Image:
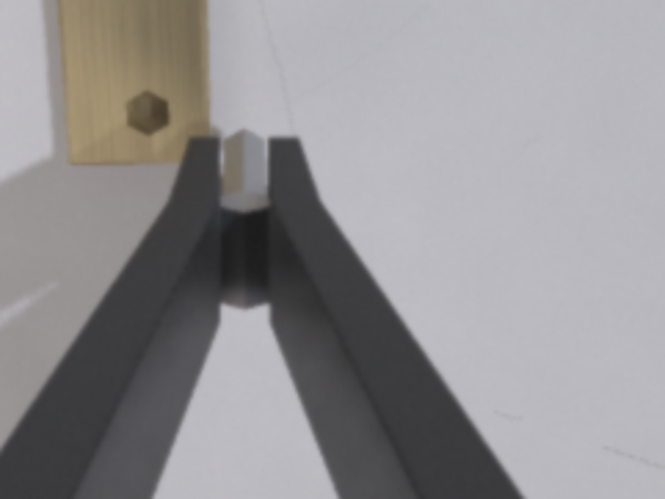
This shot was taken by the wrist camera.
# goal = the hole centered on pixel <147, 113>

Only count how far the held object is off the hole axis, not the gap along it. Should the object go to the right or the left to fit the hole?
It should go to the left.

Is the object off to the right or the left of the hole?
It's off to the right.

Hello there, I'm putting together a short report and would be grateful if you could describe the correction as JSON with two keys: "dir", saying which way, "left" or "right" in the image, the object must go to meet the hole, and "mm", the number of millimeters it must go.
{"dir": "left", "mm": 16.3}

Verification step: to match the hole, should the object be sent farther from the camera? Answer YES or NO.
NO

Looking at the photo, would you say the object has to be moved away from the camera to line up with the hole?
No
